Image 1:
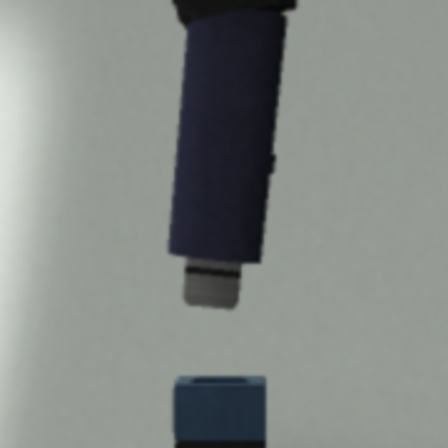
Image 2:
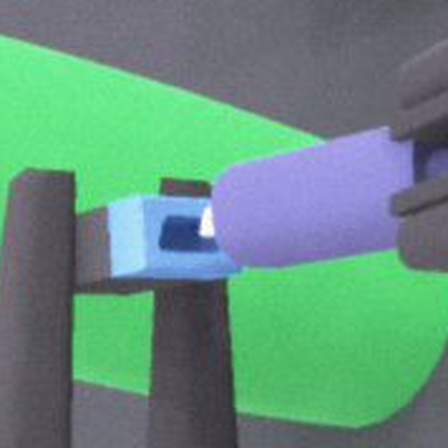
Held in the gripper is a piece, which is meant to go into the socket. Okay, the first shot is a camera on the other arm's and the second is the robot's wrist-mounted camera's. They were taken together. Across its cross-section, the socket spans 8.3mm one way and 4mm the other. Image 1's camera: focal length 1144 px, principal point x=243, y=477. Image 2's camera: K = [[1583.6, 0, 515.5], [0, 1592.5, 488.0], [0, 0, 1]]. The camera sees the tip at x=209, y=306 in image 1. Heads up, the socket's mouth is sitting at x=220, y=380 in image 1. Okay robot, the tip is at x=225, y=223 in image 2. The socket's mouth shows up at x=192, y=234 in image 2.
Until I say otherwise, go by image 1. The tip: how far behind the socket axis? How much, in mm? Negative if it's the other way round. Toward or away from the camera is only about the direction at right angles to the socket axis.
0.0
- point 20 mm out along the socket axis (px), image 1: x=219, y=226
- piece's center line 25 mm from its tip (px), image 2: x=381, y=192
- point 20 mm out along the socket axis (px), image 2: x=287, y=211

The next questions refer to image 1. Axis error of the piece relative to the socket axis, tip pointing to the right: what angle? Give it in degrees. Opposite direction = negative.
-6
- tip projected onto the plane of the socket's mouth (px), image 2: x=180, y=234
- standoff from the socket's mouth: 9.8 mm
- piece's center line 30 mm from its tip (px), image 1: x=233, y=65
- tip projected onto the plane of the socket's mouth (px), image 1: x=210, y=380
